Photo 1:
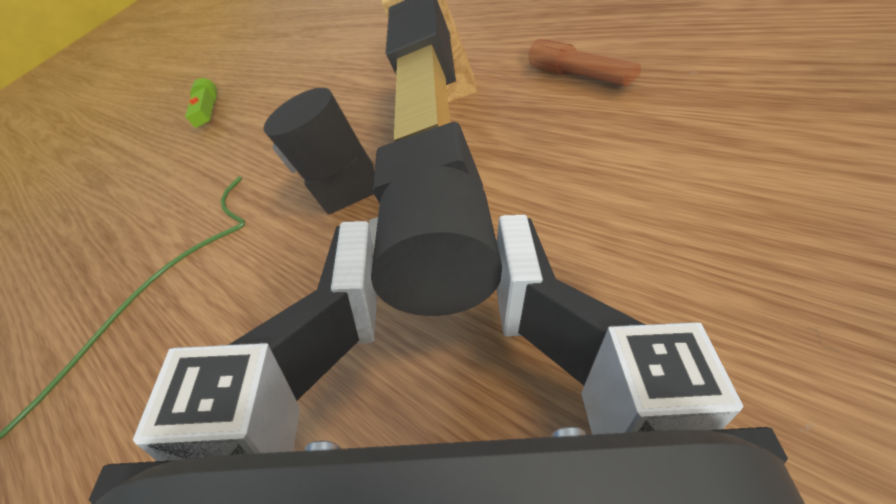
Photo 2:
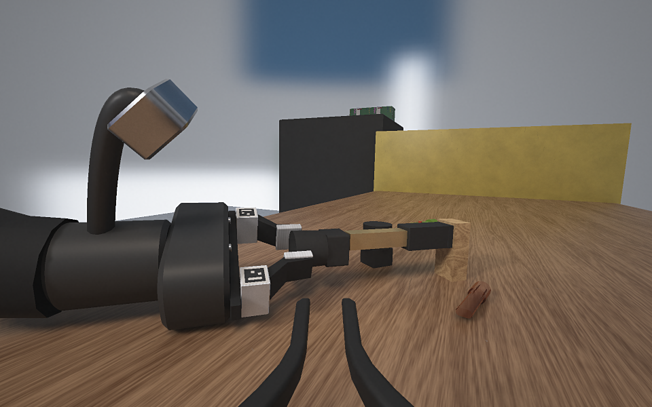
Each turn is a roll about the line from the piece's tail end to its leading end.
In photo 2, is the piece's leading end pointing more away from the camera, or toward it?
away
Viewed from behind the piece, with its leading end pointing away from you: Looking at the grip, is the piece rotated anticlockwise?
yes
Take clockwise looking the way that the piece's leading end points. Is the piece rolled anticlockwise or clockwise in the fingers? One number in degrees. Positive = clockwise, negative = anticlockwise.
-19
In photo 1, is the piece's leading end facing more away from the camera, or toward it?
away
